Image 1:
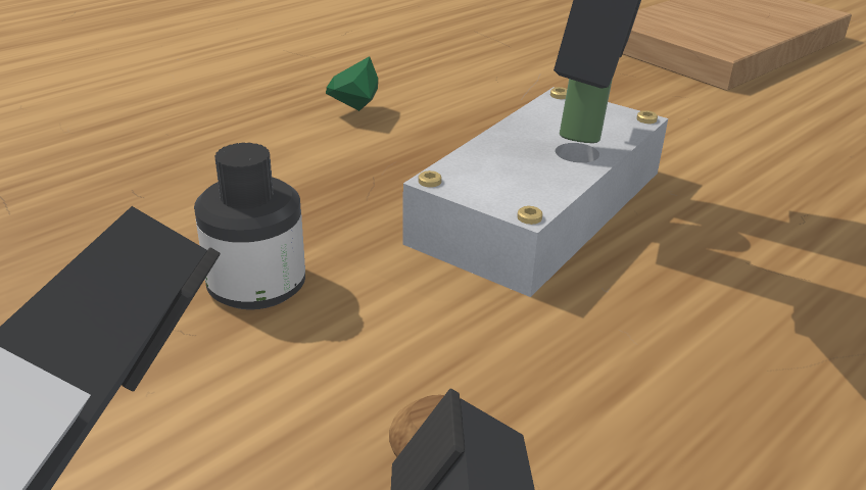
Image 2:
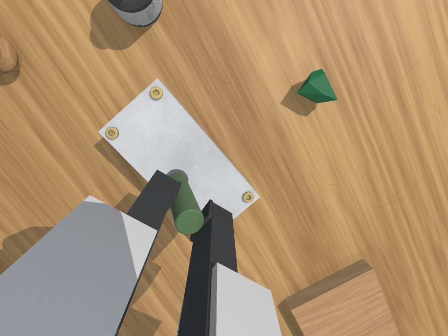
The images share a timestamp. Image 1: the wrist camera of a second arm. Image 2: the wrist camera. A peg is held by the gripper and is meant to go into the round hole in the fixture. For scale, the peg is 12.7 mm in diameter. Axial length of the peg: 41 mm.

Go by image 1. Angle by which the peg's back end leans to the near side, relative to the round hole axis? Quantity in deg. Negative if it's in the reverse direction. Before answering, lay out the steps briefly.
If it were straight, the peg would be seen about 65° from end-on
It's seen about 81° from end-on
Its back end leans 81 - 65 = 16° to the far side, so its tip points to the near side
=> -16

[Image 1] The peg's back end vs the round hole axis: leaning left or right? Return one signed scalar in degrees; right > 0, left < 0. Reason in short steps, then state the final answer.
Tip at (579, 138)
10 mm back along its center line: (585, 106)
If it were straight, that would be at (583, 108)
The difference has a component of 1.7 px right
At about 3.35 px/mm, that's 1.7 / 3.35 = 0.5 mm
Its back end leans asin(0.5 / 10) = 3° that way, so its tip points left
=> 3
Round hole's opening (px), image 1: (577, 152)
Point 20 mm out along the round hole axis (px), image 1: (585, 92)
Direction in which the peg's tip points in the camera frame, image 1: [-0.13, 0.94, 0.31]
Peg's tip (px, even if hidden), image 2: (176, 182)
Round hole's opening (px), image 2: (176, 180)
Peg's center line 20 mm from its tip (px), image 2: (181, 199)
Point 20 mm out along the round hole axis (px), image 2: (173, 190)
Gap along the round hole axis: 4.7 mm
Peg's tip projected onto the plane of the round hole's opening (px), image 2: (176, 180)
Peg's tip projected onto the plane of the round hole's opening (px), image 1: (577, 152)

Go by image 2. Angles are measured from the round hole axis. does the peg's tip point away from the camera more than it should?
no

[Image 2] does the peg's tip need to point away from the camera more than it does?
yes
